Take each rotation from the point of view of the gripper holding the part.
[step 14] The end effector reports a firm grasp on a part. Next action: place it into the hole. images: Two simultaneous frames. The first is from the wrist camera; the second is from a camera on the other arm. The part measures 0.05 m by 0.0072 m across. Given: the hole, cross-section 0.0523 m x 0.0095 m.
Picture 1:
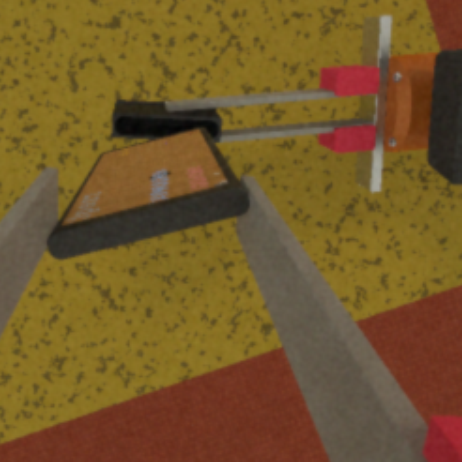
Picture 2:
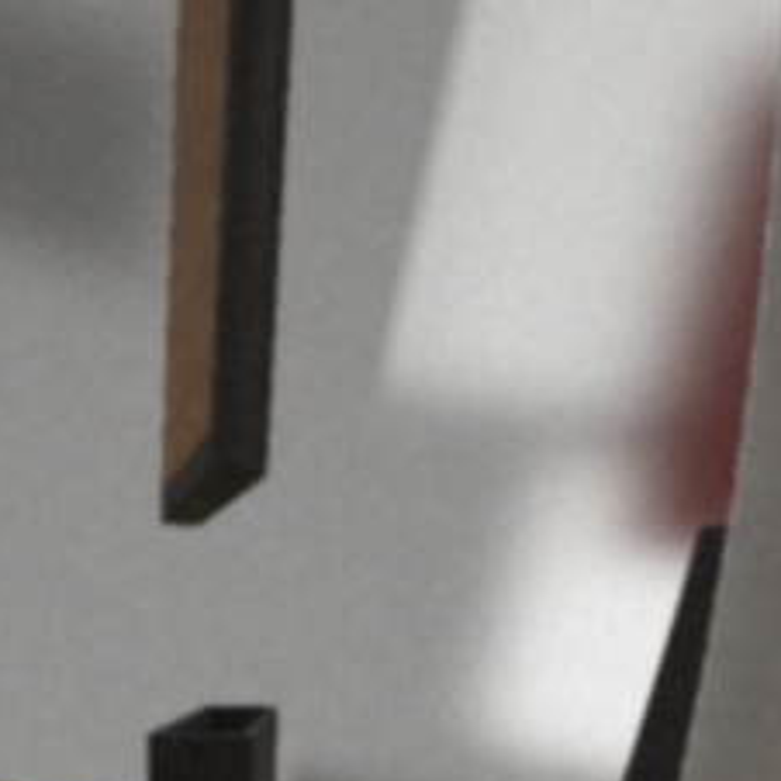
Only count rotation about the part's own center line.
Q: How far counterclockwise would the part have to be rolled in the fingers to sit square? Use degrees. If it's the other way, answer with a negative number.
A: -17
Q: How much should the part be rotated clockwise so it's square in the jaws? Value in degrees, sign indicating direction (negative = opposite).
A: 17
